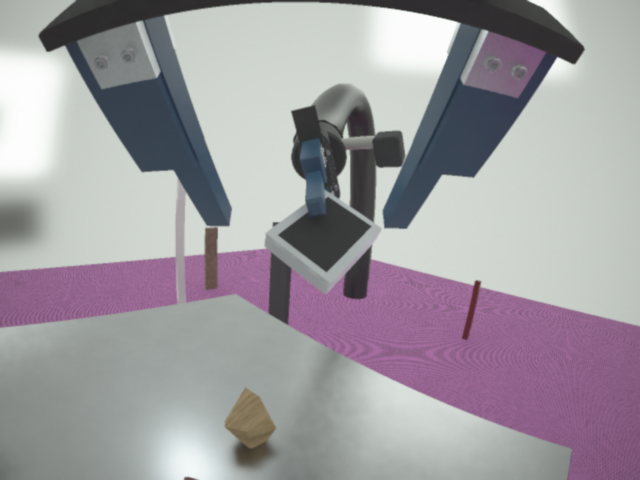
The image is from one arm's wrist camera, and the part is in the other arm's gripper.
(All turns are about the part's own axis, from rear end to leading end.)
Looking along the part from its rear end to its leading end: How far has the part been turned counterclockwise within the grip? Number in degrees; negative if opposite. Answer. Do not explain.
31
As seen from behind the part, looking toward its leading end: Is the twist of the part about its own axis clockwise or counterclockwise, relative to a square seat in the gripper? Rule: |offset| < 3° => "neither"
counterclockwise
